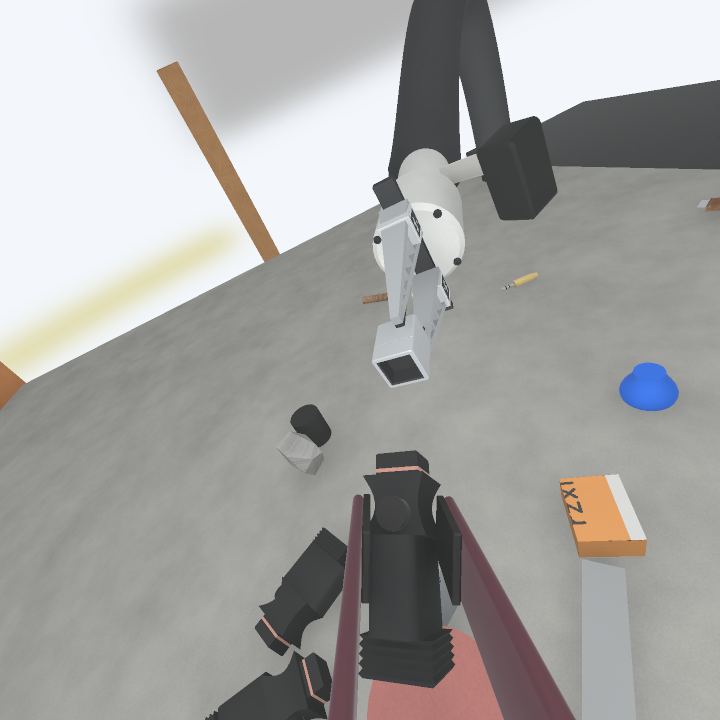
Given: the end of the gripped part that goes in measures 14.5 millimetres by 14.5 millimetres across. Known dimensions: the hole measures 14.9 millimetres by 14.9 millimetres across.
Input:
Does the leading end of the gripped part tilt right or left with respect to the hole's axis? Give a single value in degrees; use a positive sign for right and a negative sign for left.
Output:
-6.6

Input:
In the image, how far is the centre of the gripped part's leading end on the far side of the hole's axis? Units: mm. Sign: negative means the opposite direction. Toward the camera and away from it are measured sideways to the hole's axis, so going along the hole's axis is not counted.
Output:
-4.4

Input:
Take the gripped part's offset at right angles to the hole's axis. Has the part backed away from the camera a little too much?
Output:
No

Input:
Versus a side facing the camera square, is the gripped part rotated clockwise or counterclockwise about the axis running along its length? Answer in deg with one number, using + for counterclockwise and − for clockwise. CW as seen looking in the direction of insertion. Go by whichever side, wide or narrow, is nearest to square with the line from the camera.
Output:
18.2

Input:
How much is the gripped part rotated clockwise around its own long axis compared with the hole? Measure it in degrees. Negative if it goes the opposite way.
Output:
6.5

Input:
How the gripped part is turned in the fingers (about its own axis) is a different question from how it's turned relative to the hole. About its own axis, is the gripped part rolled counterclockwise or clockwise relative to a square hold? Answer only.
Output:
Counterclockwise

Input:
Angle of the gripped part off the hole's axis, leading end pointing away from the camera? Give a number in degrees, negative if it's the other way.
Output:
-14.7

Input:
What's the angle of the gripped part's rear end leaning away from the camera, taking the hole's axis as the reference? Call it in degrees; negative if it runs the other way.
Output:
14.7

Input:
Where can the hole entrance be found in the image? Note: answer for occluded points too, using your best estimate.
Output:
[400, 370]

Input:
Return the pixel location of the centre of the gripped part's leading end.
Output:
[402, 456]

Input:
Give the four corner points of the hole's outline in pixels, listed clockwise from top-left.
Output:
[377, 363], [409, 355], [422, 377], [392, 384]

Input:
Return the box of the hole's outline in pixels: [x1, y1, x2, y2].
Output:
[377, 355, 422, 384]

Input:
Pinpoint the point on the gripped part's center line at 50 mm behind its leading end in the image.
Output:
[408, 632]

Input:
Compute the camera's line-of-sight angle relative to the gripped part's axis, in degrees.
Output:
76.0 deg

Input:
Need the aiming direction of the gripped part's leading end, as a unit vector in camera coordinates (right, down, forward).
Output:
[0.02, -0.88, 0.48]

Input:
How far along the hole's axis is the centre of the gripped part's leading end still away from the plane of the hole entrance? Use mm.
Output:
44.3 mm

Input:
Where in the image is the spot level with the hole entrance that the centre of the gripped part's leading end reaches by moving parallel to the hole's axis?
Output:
[410, 364]
